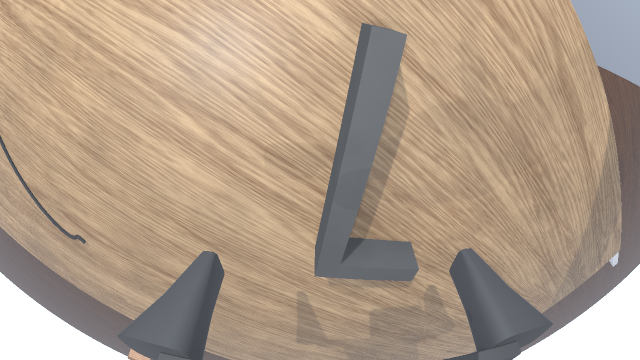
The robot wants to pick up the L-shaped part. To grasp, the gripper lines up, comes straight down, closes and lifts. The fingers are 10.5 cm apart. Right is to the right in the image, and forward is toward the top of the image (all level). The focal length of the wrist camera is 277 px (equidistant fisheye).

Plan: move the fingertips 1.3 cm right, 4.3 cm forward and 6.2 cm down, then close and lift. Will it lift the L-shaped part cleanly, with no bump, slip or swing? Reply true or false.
true

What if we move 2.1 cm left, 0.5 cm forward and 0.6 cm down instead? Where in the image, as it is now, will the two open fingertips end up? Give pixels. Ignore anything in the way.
[181, 243] and [412, 247]

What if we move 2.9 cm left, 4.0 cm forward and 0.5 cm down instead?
[138, 182] and [411, 183]

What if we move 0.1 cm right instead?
[223, 263] and [455, 260]

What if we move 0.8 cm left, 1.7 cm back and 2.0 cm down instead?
[223, 253] and [418, 253]

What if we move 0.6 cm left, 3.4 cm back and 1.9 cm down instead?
[233, 272] and [415, 272]

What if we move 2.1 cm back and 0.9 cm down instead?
[235, 275] and [435, 273]

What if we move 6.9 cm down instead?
[249, 175] and [415, 175]

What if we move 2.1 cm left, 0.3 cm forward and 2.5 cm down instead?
[194, 217] and [401, 220]
